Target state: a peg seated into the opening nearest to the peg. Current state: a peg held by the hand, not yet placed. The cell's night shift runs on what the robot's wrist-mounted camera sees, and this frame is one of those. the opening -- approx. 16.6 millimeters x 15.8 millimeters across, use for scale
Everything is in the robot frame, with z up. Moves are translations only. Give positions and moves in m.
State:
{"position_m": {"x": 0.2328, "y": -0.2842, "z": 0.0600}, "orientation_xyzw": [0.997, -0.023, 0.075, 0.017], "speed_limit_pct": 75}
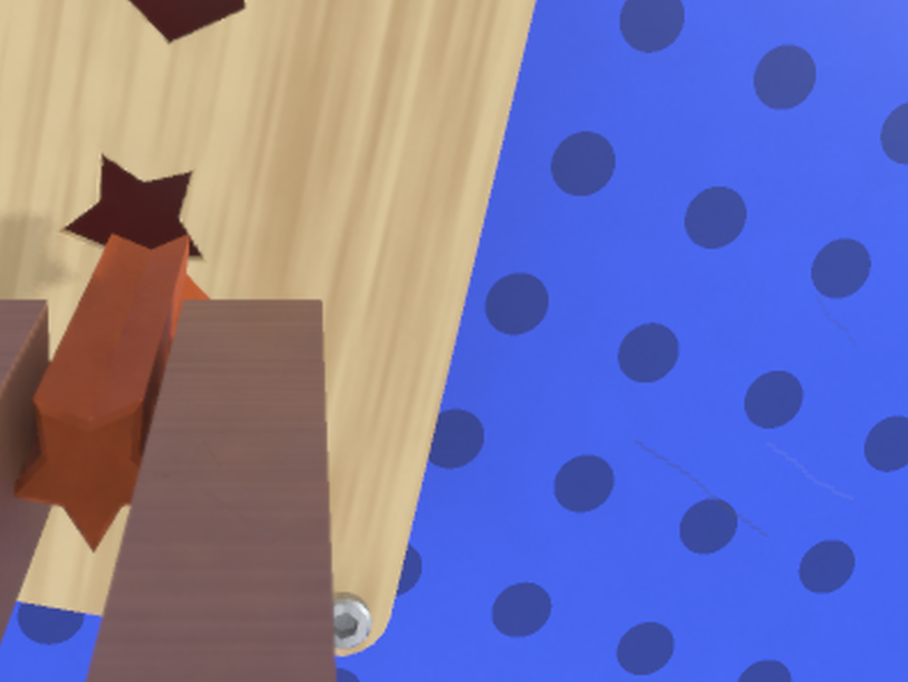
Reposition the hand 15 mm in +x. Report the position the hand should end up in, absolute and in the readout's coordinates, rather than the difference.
{"x": 0.2478, "y": -0.2842, "z": 0.0600}
